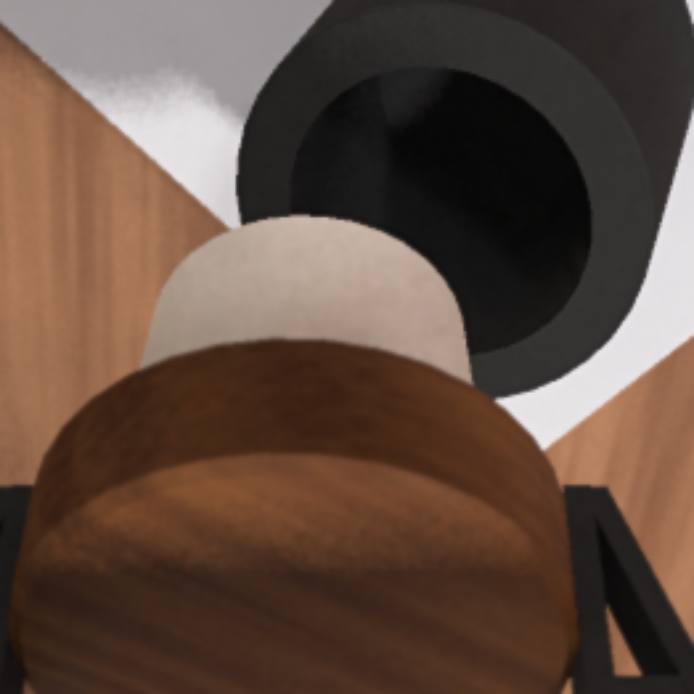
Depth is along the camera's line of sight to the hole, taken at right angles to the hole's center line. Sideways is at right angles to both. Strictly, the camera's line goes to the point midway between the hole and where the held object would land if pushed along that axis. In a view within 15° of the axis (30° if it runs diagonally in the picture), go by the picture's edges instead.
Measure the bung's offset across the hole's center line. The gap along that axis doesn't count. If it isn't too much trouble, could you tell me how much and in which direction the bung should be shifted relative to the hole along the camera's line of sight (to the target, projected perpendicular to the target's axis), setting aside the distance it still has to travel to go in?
4.3 mm toward the camera

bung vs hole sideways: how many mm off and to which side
5.1 mm, left

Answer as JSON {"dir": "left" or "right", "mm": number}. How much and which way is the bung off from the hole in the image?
{"dir": "left", "mm": 5.1}

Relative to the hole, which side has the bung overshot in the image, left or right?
Left

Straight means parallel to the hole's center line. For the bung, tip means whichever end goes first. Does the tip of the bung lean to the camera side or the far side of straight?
It leans to the camera side, by 3°.

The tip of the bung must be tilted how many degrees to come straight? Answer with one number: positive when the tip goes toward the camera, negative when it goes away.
-3°

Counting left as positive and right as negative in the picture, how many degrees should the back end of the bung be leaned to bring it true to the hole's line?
18°
